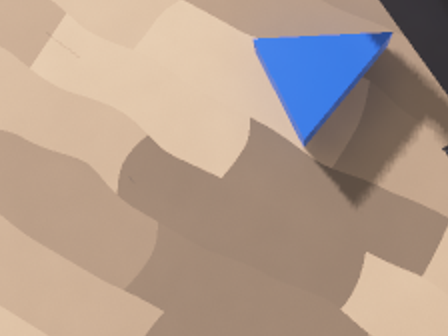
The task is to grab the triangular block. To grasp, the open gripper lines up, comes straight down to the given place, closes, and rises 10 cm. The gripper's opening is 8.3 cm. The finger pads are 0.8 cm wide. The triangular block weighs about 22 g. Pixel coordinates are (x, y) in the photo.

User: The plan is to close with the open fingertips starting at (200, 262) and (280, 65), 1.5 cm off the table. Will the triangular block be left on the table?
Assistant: Yes.
